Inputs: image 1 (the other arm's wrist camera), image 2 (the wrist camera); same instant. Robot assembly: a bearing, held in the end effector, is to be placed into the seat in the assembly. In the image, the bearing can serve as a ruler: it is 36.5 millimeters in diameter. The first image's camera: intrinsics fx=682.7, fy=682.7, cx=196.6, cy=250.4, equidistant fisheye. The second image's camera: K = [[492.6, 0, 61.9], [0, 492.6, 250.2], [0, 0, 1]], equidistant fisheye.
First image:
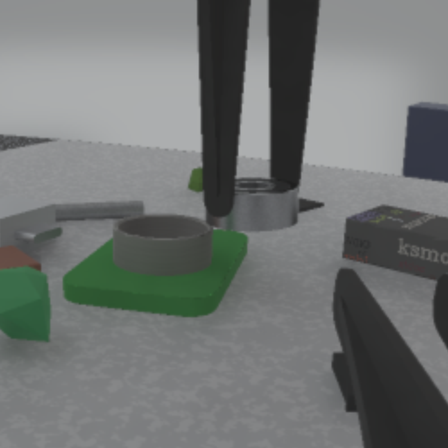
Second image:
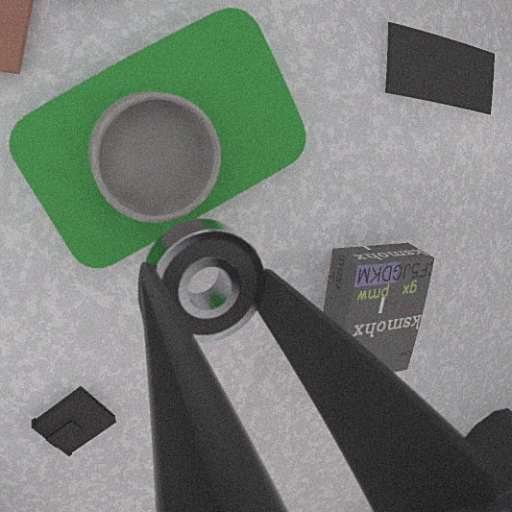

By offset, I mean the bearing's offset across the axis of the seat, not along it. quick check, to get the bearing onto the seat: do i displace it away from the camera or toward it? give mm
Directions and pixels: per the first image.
away from the camera, 13.4 mm
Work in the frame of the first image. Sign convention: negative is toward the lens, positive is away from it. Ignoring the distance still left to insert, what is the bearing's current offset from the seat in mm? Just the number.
-13.4
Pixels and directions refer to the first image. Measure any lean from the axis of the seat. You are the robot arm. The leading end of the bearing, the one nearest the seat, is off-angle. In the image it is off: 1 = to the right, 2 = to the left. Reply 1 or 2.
1
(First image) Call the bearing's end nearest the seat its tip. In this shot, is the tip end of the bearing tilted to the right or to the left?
It's tilted to the right.
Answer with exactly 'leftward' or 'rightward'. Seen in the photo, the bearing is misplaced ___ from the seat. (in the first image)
rightward
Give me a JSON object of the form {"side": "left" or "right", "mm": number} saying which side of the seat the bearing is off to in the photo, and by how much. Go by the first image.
{"side": "right", "mm": 35.9}
